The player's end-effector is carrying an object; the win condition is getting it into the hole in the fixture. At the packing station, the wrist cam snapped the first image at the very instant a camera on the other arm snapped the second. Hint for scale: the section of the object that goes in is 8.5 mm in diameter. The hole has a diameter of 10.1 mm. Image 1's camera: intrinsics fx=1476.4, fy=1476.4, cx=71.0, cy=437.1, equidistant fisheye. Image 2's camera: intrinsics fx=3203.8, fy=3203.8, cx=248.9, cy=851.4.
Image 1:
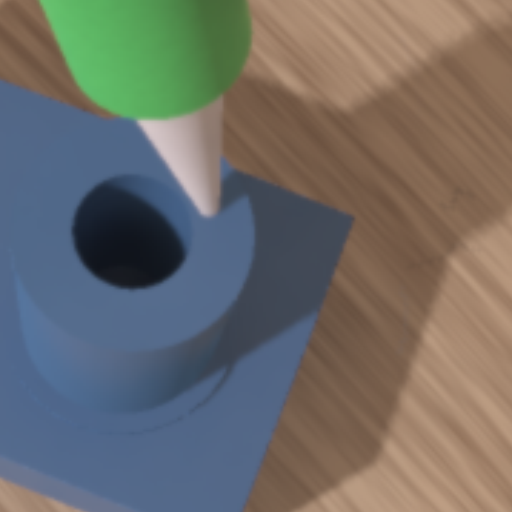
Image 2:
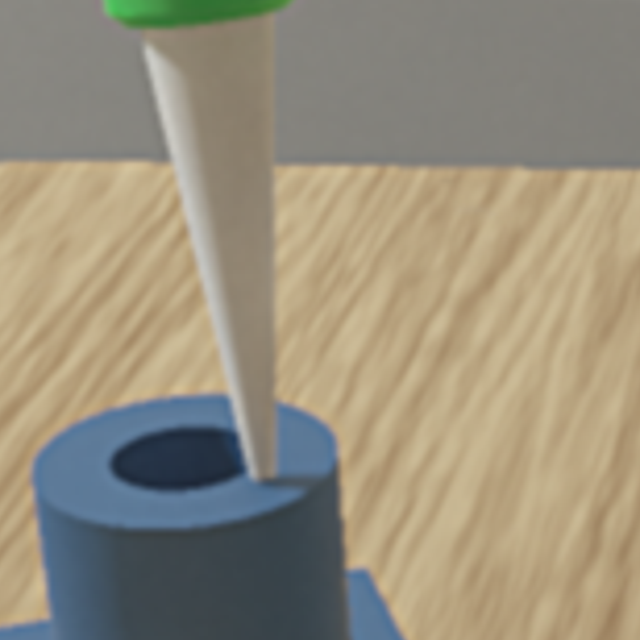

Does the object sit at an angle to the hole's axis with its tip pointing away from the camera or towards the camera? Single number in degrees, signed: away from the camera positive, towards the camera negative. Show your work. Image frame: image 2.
If it were straight, the object would be seen about 64° from end-on
It's seen about 76° from end-on
Its top leans 76 - 64 = 12° away from the camera, so its tip points towards the camera
So: -12
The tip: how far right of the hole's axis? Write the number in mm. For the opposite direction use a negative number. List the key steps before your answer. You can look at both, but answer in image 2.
Tip at (264, 475), hole at (184, 458)
Gap along the axis ≈ 0.3 mm
Pushed straight in, it lands at (264, 480)
Its miss has a component of 77.8 px right
Scale that way ≈ 15.16 px/mm
Offset = 77.8 / 15.16 = 5.1 mm
So: +5.1
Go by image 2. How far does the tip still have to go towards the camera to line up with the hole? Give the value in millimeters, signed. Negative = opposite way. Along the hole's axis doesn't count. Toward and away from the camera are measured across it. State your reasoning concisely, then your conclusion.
Image 2: tip at (264, 475), hole at (184, 458)
Image 1: tip at (209, 207), hole at (132, 231)
Let g be the gap along the axis, d the offset away from image 2's camera, and s the offset to the right in image 2
s ≈ 5.1 mm
In image 2 it looks -1.6 mm out along the axis: 0.91 g + 0.42 d - 0.01 s = -1.6
In image 1 it looks 6.1 mm across the axis (right is positive): -0.92 d + 0.39 s = 6.1
Solving: g = 0.4 mm, d = -4.5 mm
So: -4.5
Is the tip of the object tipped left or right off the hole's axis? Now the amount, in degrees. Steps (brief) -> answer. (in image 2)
Tip at (264, 475)
20 mm back along its center line: (225, 168)
If it were straight, that would be at (239, 183)
The difference has a component of 11.9 px left
At about 15.99 px/mm, that's 11.9 / 15.99 = 0.7 mm
Its top leans asin(0.7 / 20) = 2° that way, so its tip points right
So: 2° right
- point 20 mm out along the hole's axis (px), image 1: (143, 150)
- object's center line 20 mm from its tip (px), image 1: (178, 104)
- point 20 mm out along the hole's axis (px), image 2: (156, 170)
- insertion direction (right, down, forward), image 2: [0.08, 0.84, 0.53]
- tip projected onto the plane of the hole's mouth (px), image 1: (208, 208)
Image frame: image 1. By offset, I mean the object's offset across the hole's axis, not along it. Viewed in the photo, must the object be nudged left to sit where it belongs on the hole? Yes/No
Yes
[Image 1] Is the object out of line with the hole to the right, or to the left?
right
